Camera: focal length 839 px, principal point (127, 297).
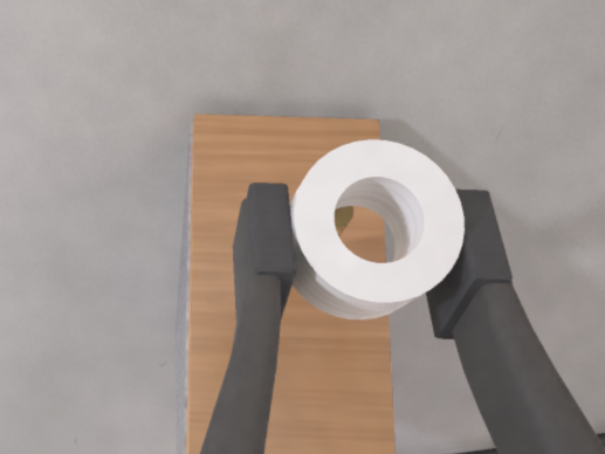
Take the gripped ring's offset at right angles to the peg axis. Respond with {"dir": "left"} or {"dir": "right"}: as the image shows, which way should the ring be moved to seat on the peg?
{"dir": "left"}

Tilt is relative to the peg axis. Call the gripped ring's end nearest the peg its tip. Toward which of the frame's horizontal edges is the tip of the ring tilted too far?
Toward the top edge

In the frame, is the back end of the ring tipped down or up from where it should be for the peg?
down

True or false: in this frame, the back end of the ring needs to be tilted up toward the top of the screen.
True

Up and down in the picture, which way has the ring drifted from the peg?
Down

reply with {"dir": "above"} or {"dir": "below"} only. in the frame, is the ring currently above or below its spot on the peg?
{"dir": "below"}
